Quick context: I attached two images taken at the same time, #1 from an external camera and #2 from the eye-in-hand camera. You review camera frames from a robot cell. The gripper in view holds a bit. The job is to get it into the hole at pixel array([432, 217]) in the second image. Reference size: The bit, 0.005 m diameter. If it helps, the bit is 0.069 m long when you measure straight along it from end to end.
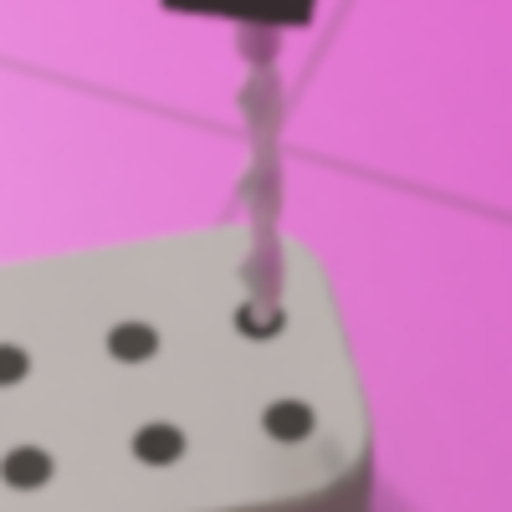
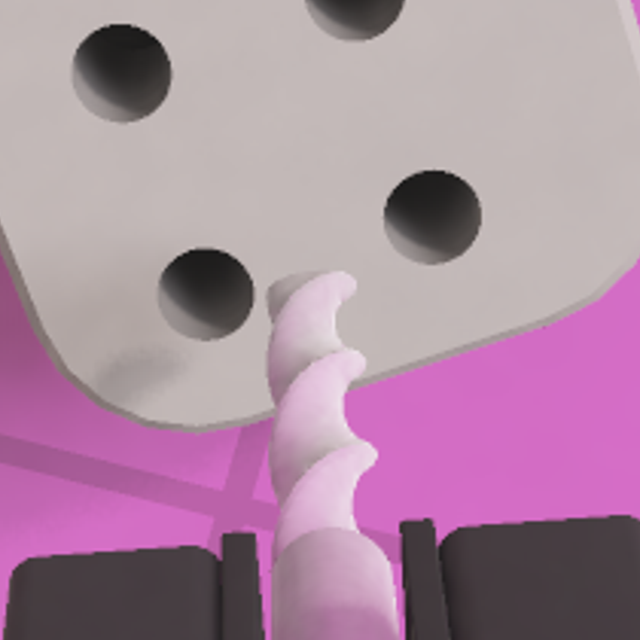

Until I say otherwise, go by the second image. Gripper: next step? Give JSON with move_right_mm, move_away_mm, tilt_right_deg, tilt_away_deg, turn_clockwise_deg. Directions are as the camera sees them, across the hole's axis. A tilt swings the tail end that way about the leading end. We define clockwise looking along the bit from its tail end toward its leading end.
{"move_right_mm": 7.1, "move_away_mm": 0.1, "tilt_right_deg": 0, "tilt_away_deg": 1, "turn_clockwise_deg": 0}
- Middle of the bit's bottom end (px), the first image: [261, 309]
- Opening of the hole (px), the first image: [260, 319]
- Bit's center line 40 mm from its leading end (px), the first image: [258, 33]
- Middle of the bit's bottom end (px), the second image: [311, 290]
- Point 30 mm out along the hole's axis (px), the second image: [473, 406]
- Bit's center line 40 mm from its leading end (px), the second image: [333, 599]
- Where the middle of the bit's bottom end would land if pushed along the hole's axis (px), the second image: [307, 234]
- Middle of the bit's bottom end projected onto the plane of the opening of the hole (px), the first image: [261, 373]
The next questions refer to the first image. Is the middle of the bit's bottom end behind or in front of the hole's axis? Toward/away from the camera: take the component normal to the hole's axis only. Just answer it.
In front
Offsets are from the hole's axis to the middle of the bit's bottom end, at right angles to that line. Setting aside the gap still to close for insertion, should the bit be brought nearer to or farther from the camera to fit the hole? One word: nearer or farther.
farther
